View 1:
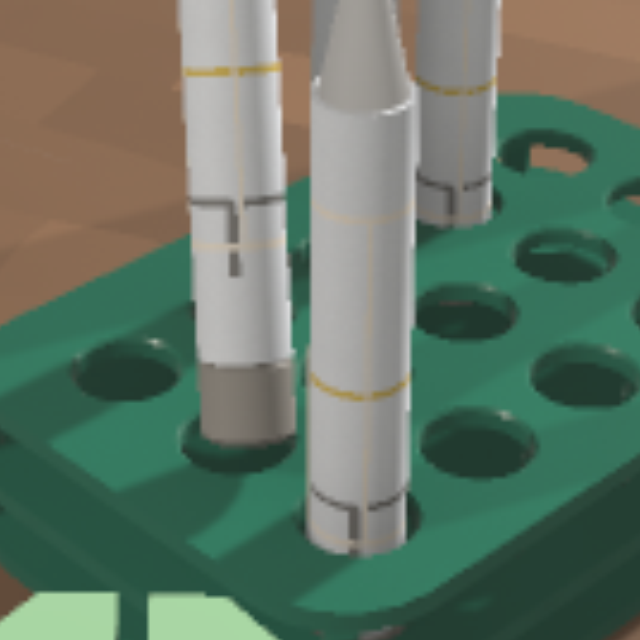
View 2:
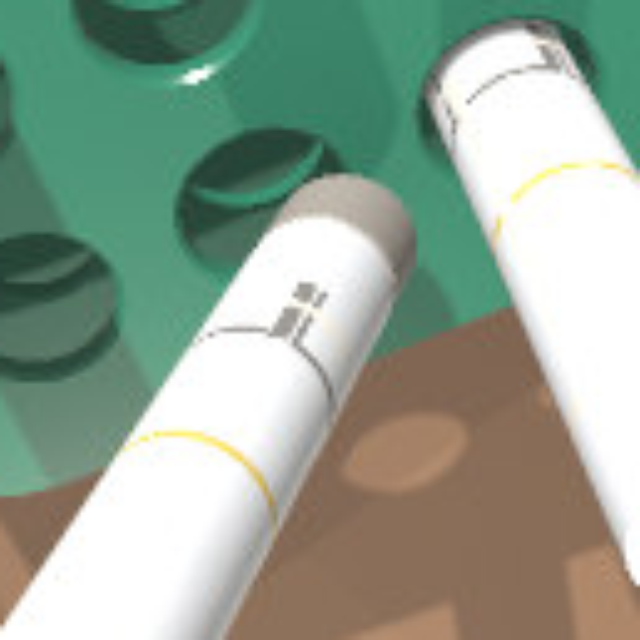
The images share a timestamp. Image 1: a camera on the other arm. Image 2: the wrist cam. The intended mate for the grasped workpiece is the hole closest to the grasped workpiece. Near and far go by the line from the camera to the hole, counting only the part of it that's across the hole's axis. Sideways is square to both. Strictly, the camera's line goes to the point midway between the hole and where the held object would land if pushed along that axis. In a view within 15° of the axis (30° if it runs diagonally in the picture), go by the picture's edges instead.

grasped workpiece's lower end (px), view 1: (249, 437)
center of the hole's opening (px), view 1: (236, 437)
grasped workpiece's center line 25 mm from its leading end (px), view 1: (240, 256)
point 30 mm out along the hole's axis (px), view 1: (233, 255)
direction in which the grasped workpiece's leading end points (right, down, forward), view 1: [0.05, 1.00, 0.08]
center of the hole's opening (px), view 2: (265, 210)
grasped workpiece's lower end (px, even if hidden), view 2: (348, 237)
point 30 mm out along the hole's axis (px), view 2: (313, 389)
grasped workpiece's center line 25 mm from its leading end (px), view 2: (277, 357)
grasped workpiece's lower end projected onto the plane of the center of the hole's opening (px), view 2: (339, 211)
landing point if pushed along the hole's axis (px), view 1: (249, 466)
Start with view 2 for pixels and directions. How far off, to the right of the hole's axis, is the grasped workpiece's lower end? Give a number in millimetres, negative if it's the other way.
6.4
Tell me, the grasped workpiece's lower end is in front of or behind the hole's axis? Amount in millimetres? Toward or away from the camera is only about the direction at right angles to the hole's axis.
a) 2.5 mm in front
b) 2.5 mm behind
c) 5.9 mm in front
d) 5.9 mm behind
b
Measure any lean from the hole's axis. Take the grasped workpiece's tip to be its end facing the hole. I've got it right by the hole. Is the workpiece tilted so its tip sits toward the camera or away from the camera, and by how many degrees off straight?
Tip away from the camera, 12.4°
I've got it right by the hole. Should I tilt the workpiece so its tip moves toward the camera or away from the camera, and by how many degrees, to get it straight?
Tip toward the camera, 12.4°
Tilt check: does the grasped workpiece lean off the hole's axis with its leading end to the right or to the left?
right
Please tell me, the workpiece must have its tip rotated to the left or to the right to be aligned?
To the left.
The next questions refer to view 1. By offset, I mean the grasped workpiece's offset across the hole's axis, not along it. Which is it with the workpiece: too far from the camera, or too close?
Too close to the camera, 6.7 mm.
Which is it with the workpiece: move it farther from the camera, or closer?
Move it farther from the camera, 6.7 mm.
